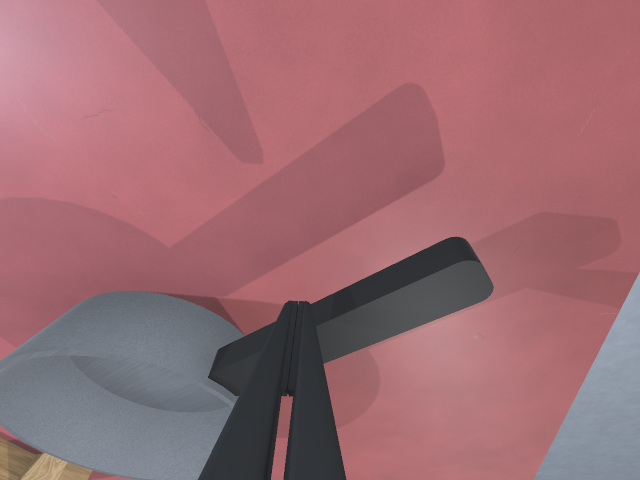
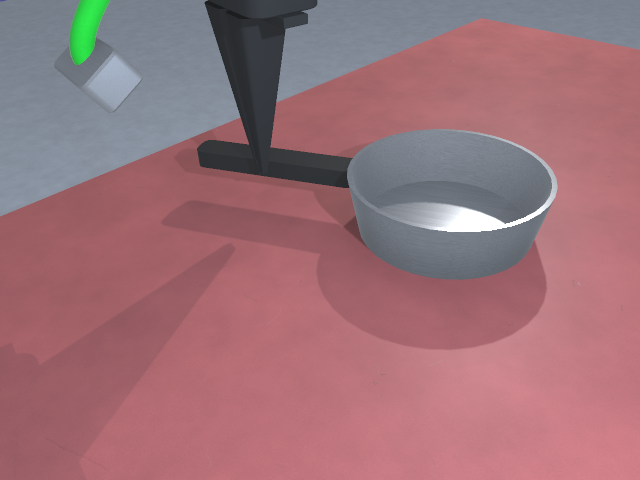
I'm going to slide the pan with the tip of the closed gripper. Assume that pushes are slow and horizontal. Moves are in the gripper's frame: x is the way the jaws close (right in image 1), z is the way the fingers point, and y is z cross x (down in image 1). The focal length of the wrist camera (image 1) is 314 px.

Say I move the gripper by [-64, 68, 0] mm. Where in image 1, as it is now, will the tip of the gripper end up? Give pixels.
[177, 393]

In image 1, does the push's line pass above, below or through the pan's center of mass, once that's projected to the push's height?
Through it

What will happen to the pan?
It slides along with almost no turn.

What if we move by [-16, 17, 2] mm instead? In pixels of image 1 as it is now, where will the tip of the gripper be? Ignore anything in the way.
[262, 326]

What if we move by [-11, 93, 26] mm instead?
[288, 377]

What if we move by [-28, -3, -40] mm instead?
[185, 399]

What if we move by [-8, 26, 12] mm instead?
[285, 324]
